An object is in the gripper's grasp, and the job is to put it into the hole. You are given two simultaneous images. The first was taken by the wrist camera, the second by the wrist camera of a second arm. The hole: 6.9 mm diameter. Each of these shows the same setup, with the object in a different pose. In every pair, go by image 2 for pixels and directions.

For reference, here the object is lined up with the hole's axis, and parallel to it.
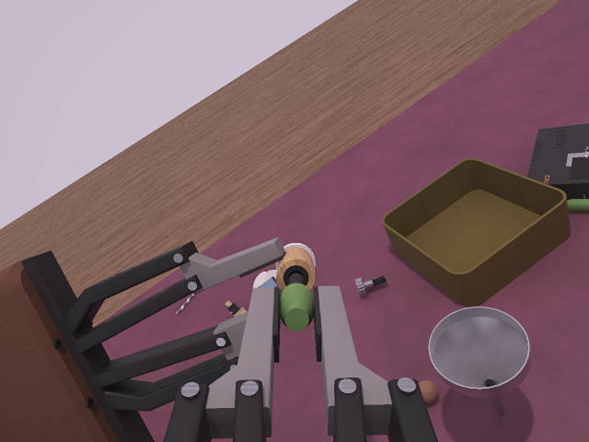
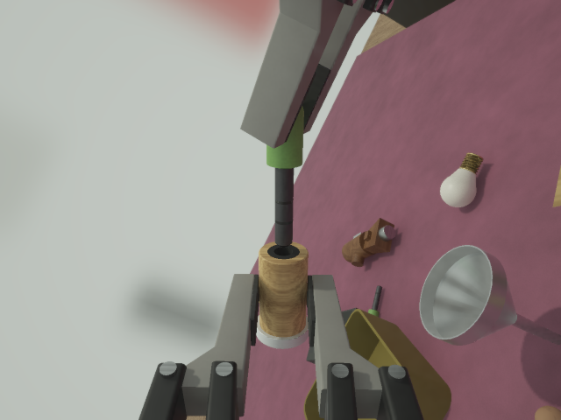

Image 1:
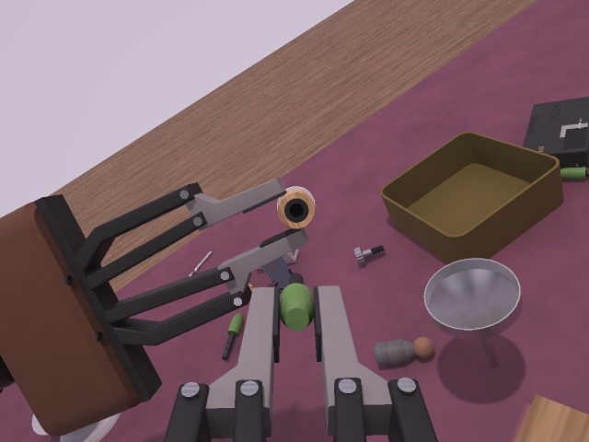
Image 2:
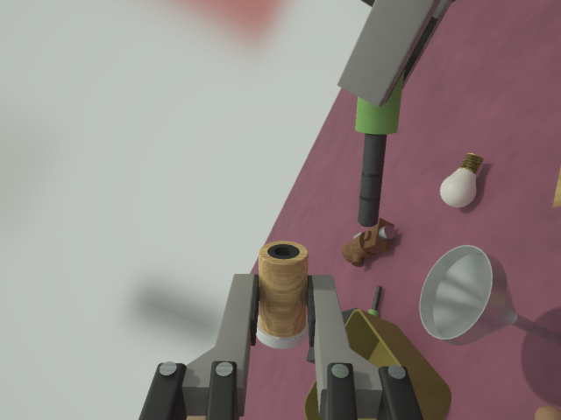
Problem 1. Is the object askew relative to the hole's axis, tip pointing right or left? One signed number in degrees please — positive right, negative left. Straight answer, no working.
0
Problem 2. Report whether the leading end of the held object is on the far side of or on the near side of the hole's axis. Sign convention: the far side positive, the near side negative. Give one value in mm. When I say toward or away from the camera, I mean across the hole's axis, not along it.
-10.1
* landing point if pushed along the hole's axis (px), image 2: (363, 270)

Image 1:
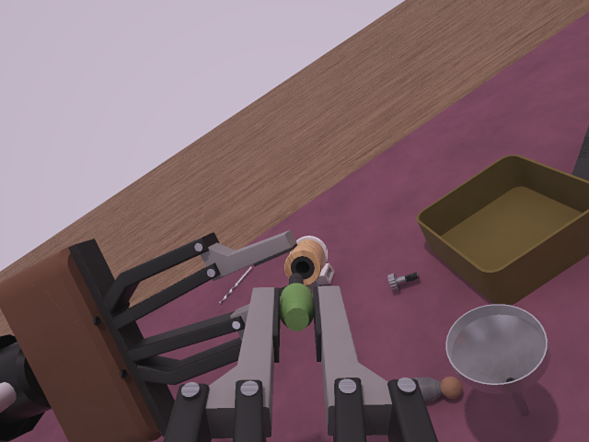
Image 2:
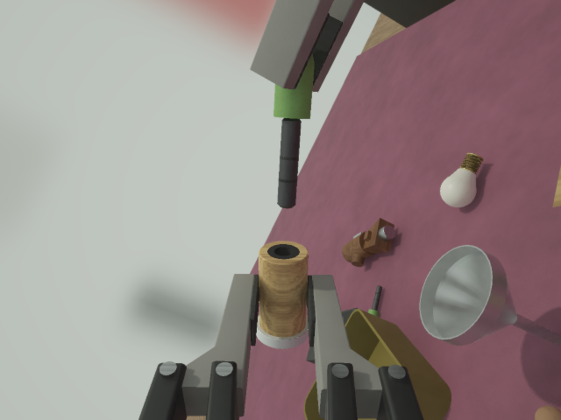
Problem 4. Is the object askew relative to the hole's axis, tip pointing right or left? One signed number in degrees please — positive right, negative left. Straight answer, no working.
-3
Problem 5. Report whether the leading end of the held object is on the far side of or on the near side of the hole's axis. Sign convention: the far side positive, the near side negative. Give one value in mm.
-1.4
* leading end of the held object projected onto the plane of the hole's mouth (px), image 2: (285, 253)

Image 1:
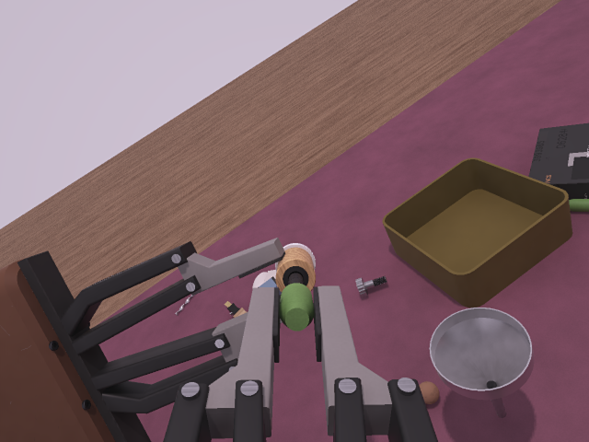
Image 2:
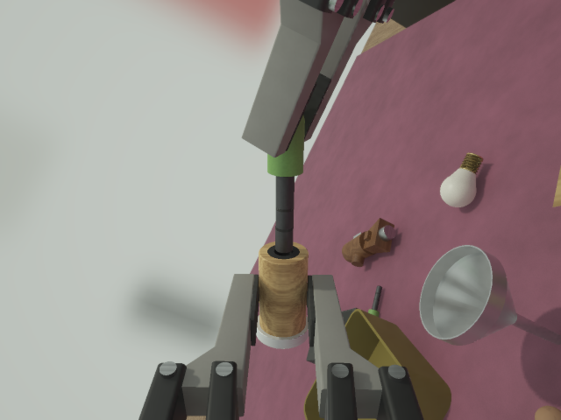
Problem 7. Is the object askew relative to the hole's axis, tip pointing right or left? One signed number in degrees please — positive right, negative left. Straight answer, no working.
0
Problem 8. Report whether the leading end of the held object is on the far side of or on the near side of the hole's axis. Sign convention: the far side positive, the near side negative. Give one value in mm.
-0.1
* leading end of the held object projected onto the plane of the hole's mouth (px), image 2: (284, 251)
